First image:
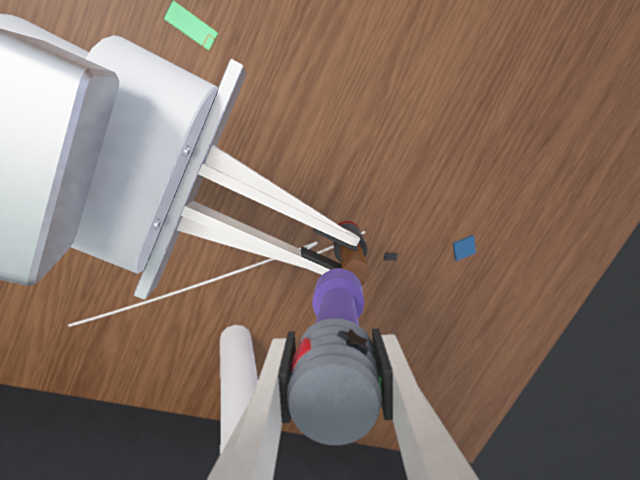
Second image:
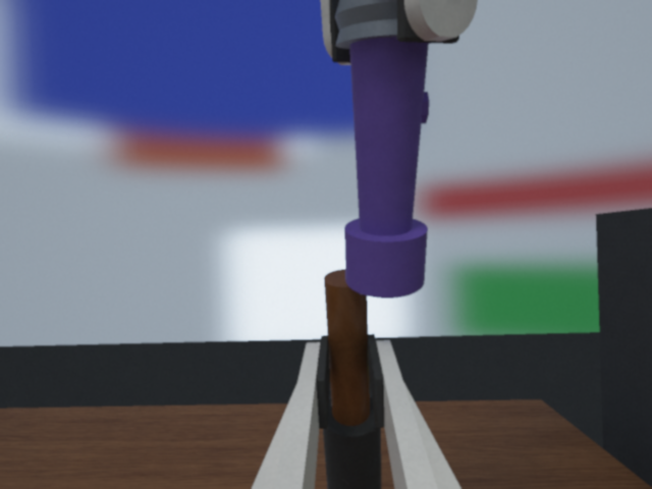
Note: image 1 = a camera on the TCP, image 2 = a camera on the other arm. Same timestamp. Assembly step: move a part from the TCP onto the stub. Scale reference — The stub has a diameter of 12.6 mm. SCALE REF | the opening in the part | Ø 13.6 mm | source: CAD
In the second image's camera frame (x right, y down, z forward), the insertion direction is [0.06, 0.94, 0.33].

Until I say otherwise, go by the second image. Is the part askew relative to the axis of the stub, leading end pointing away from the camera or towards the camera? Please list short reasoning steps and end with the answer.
If it were straight, the part would be seen about 65° from end-on
It's seen about 63° from end-on
Its rear end leans 65 - 63 = 2° towards the camera, so its leading end points away from the camera
Final answer: Away
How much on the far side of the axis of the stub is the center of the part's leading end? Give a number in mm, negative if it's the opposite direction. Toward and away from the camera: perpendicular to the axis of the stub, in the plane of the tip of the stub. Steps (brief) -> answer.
The second image: leading end at (384, 279), stub at (345, 277)
The first image: leading end at (338, 290), stub at (356, 273)
Let g be the gap along the axis, d the offset away from the second image's camera, and s the offset to the right in the second image
s ≈ 11.1 mm
In the second image it looks -1.0 mm out along the axis: 0.91 g + 0.42 d - 0.02 s = -1.0
In the first image it looks -9.8 mm across the axis (right is positive): 0.72 d - 0.69 s = -9.8
Solving: g = 0.5 mm, d = -3.0 mm
Final answer: -3.0
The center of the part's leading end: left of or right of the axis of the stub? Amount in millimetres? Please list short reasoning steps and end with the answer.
Leading end at (384, 279), stub at (345, 277)
Gap along the axis ≈ 0.5 mm
Pushed straight on, it lands at (384, 281)
Its miss has a component of 39.1 px right
Scale that way ≈ 3.52 px/mm
Offset = 39.1 / 3.52 = 11.1 mm
Final answer: 11.1 mm right
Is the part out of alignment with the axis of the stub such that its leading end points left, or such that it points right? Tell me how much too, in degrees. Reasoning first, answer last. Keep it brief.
Leading end at (384, 279)
50 mm back along its center line: (387, 85)
If it were straight, that would be at (383, 86)
The difference has a component of 4.0 px right
At about 4.35 px/mm, that's 4.0 / 4.35 = 0.9 mm
Its rear end leans asin(0.9 / 50) = 1° that way, so its leading end points left
Final answer: 1° left
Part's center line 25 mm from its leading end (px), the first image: (337, 311)
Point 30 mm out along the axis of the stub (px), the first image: (361, 296)
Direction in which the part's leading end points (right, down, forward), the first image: [0.06, -0.19, 0.98]
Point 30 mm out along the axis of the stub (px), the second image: (340, 173)
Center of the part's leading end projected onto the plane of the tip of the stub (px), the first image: (338, 290)
